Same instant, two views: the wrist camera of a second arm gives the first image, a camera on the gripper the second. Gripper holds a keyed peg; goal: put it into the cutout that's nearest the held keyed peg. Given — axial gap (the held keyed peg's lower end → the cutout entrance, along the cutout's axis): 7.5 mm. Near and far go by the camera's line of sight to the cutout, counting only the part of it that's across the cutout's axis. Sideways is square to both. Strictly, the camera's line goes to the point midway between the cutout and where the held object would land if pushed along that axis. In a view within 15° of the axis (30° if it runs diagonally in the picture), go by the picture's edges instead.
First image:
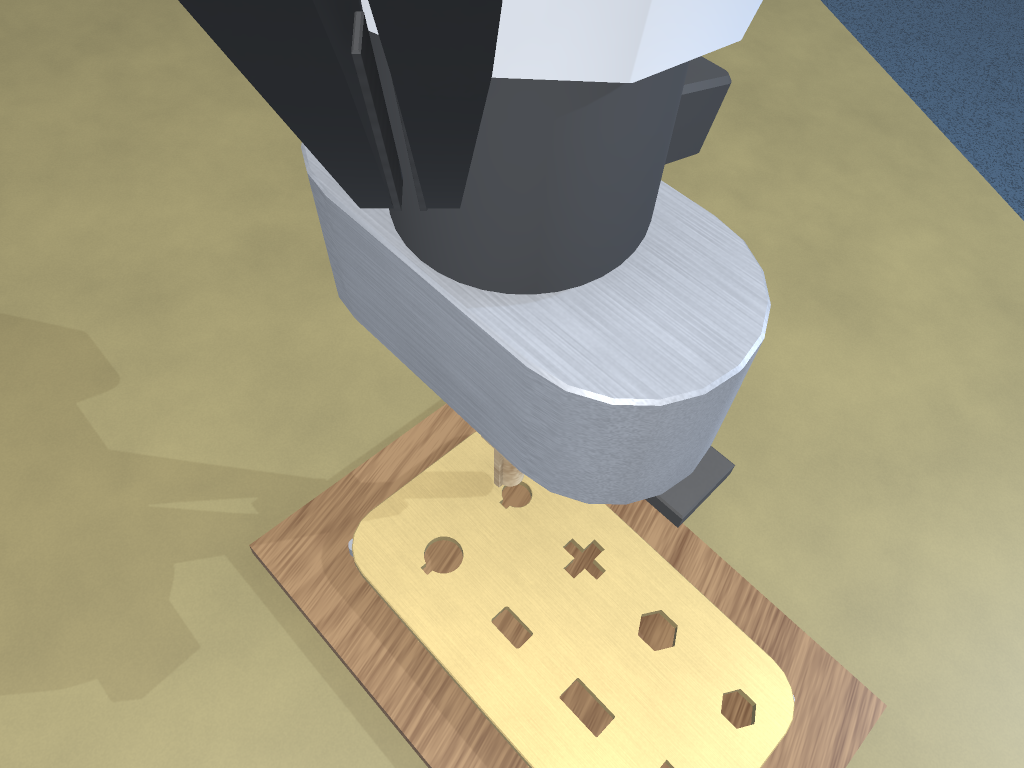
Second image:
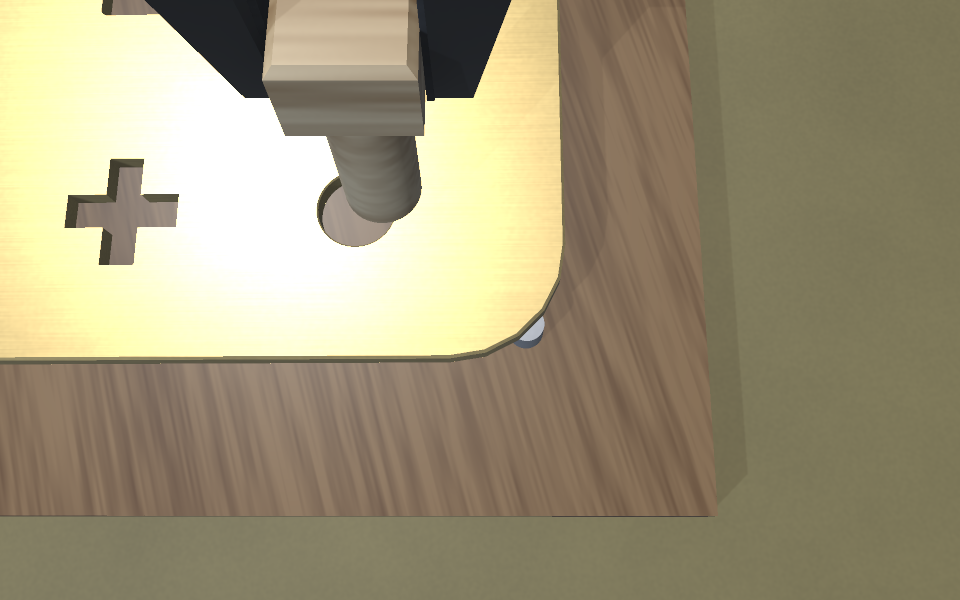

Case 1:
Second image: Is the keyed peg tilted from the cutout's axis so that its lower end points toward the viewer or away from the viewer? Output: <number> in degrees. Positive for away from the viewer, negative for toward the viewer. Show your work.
If it were straight, the keyed peg would be seen about 23° from end-on
It's seen about 27° from end-on
Its rear end leans 27 - 23 = 4° away from the viewer, so its lower end points toward the viewer
Final answer: -4
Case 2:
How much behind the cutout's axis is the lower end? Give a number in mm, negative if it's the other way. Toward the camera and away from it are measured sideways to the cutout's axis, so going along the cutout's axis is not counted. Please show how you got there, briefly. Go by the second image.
The second image: lower end at (383, 189), cutout at (356, 208)
The first image: lower end at (509, 474), cutout at (516, 493)
Let g be the gap along the axis, d the offset away from the second image's camera, and s the offset to the right in the second image
s ≈ 4.5 mm
In the second image it looks 0.8 mm out along the axis: 0.38 g + 0.92 d - 0.04 s = 0.8
In the first image it looks 6.0 mm out along the axis: 0.47 g - 0.87 d + 0.16 s = 6.0
Solving: g = 7.5 mm, d = -2.0 mm
Final answer: -2.0
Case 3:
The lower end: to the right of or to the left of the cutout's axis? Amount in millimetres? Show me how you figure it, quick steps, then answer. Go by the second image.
Lower end at (383, 189), cutout at (356, 208)
Gap along the axis ≈ 7.5 mm
Pushed straight in, it lands at (390, 209)
Its miss has a component of 31.5 px to the right
Scale that way ≈ 7.02 px/mm
Offset = 31.5 / 7.02 = 4.5 mm
Final answer: 4.5 mm right
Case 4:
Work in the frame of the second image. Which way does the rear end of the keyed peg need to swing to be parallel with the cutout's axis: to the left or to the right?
Left
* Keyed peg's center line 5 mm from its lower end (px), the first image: (510, 467)
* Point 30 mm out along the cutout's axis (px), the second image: (312, 113)
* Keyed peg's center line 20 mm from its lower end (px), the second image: (366, 111)
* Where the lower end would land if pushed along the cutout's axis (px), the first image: (507, 484)
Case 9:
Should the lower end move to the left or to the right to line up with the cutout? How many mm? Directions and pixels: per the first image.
4.0 mm right
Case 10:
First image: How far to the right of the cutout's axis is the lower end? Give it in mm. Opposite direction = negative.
-4.0
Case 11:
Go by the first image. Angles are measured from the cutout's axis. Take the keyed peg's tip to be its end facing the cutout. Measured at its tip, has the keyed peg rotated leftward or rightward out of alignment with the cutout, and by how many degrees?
Rightward, 4°
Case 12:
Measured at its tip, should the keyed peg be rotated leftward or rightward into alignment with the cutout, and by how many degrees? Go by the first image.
Leftward, 4°
